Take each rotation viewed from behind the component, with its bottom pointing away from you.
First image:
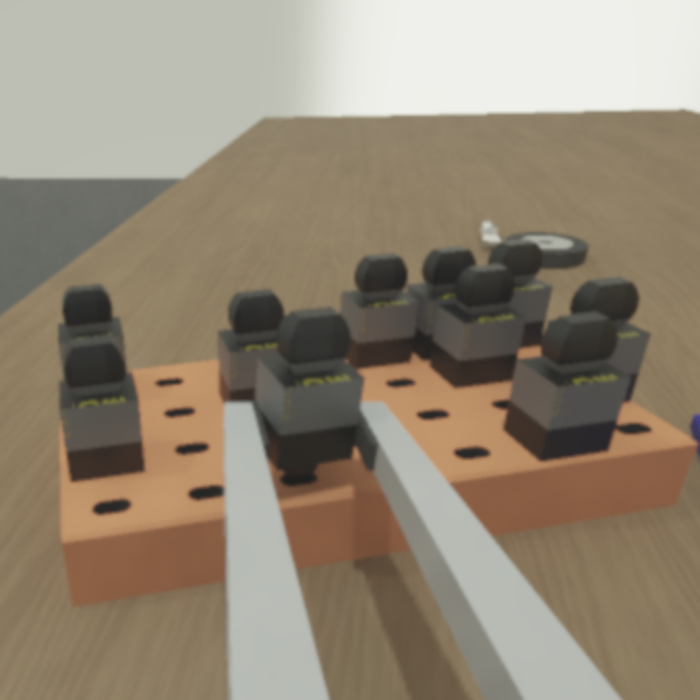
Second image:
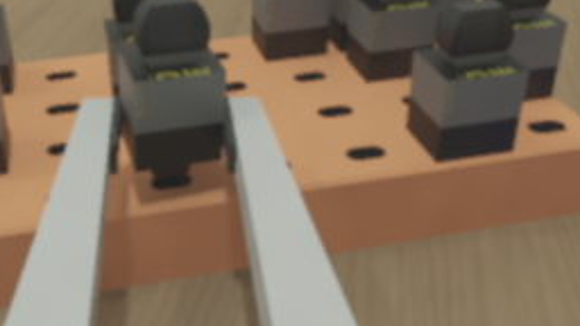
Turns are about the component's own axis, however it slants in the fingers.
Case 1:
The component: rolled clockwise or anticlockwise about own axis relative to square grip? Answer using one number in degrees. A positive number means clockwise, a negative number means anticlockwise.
-13.6
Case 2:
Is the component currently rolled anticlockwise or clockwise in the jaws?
Anticlockwise
